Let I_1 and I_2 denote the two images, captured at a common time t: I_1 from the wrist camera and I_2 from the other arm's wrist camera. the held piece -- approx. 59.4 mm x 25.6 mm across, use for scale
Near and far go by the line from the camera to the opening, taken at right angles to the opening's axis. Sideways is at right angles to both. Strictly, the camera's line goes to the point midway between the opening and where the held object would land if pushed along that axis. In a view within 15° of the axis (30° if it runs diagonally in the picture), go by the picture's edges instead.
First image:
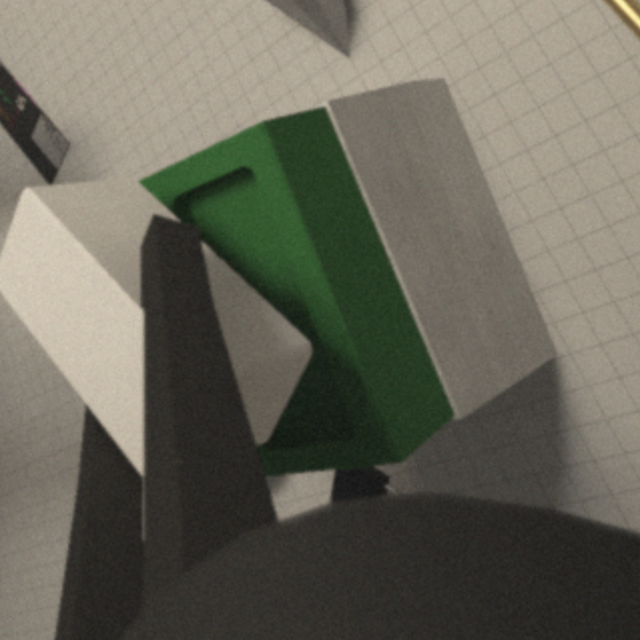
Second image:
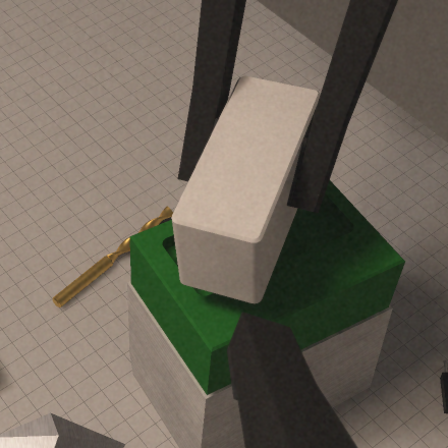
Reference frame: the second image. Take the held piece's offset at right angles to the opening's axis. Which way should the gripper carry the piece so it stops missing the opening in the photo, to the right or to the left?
It should carry it to the right.
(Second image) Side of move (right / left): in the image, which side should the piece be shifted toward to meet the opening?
Right
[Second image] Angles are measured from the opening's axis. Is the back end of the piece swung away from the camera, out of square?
No
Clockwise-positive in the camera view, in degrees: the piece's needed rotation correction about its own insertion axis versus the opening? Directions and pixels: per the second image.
39°
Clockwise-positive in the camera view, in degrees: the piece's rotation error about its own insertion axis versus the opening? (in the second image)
-39°
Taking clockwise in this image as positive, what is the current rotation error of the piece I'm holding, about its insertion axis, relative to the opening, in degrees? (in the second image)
-39°
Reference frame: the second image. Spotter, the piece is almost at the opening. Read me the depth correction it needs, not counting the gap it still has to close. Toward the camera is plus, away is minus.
-7 mm
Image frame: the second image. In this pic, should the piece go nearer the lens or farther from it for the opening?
Farther
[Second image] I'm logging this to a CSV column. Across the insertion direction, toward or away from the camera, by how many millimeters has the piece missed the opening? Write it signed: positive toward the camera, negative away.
7
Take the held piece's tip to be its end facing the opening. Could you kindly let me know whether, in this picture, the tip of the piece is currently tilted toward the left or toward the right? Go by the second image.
The tip is tilted toward the right.
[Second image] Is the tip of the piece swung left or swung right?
It's swung right.
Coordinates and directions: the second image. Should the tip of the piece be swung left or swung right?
It should be swung left.
